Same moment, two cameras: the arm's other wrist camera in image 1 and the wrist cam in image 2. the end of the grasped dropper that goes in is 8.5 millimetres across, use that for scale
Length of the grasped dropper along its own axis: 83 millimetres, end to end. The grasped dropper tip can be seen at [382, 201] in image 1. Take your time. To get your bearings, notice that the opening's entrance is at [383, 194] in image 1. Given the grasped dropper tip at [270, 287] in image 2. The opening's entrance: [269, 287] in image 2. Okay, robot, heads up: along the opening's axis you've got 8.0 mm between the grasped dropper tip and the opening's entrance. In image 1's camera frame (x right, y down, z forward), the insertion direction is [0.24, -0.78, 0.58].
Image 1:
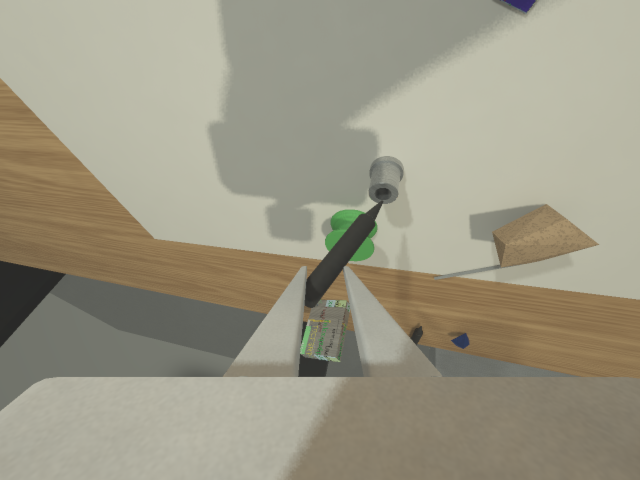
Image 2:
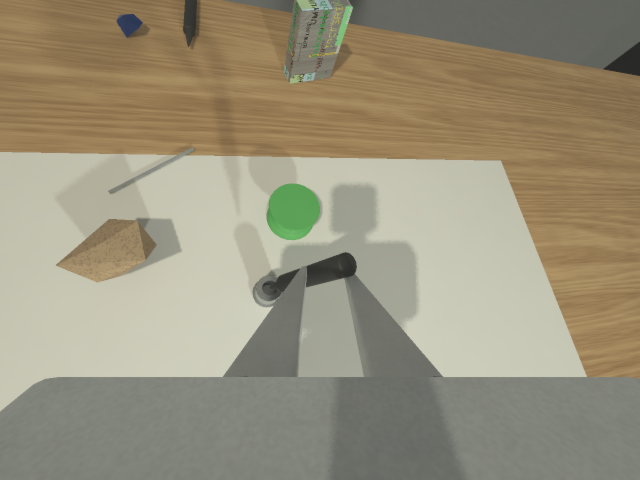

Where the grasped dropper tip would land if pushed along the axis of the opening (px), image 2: [269, 289]
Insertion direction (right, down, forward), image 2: [-0.24, 0.33, 0.91]
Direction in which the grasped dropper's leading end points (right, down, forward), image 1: [0.58, -0.65, 0.49]

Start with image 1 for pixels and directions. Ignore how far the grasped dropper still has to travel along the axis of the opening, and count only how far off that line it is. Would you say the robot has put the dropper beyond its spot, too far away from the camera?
No

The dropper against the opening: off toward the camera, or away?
toward the camera
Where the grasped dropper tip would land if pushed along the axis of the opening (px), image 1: [383, 192]
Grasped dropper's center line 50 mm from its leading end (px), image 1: [340, 255]

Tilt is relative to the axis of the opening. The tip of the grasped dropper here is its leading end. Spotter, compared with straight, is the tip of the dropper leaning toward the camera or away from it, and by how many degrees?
Away from the camera, 2°

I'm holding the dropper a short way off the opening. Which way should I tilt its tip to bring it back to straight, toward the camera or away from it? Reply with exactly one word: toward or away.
toward
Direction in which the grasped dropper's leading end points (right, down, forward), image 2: [-0.58, 0.28, 0.77]

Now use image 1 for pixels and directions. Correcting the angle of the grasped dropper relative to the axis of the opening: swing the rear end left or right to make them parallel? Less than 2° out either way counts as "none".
Right

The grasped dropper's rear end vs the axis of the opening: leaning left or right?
Left
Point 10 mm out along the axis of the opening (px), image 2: [270, 285]

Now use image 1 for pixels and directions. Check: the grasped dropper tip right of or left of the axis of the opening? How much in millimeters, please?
0 mm
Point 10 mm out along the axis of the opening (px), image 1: [381, 204]

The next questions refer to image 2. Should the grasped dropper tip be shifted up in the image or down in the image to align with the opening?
Up

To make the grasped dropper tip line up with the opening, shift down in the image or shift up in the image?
Up

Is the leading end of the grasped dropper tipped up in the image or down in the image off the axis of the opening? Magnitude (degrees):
0°
